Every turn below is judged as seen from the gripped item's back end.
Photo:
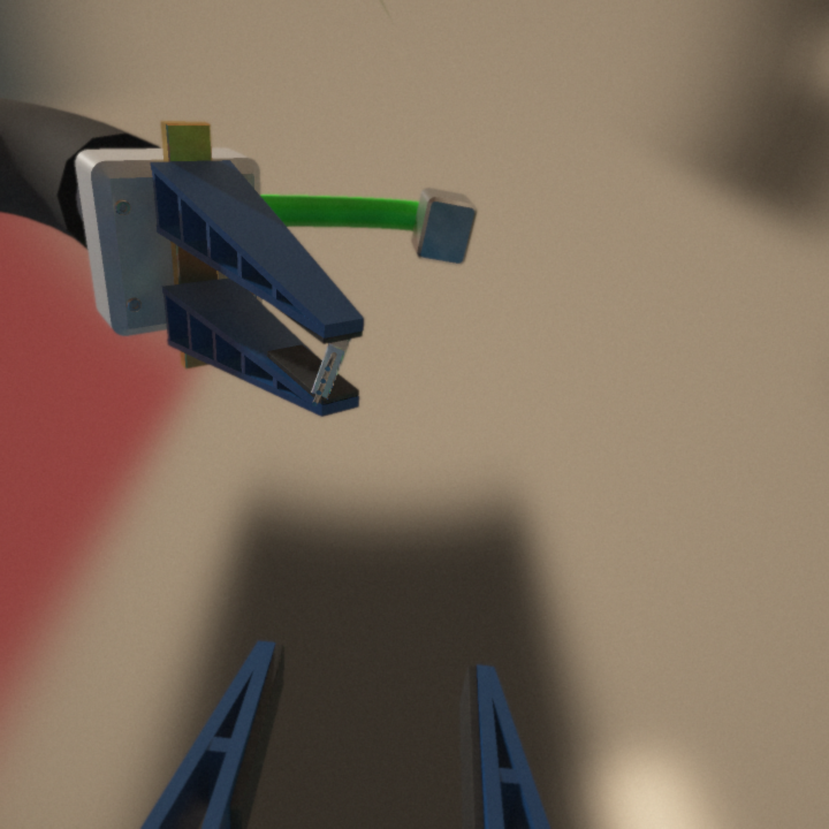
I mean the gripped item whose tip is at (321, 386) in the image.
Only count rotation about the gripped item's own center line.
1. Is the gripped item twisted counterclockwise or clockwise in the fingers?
counterclockwise
